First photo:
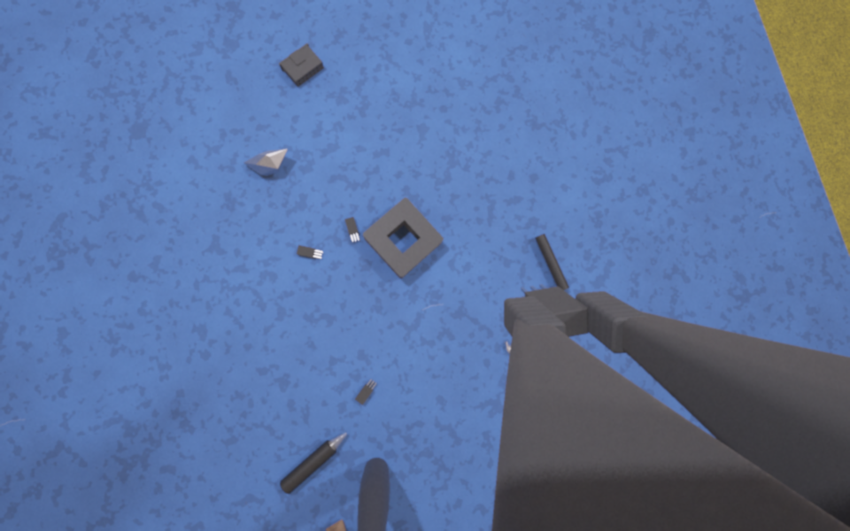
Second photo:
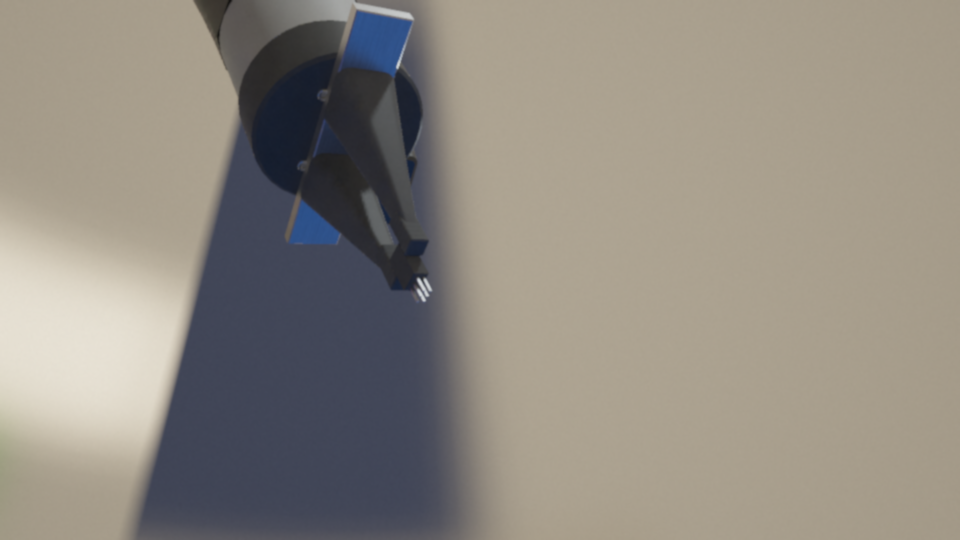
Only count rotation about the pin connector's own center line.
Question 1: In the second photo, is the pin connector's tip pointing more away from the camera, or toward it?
Toward
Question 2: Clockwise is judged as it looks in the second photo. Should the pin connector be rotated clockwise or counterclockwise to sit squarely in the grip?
Counterclockwise
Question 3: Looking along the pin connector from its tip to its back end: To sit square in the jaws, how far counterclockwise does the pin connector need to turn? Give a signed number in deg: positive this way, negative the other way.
5
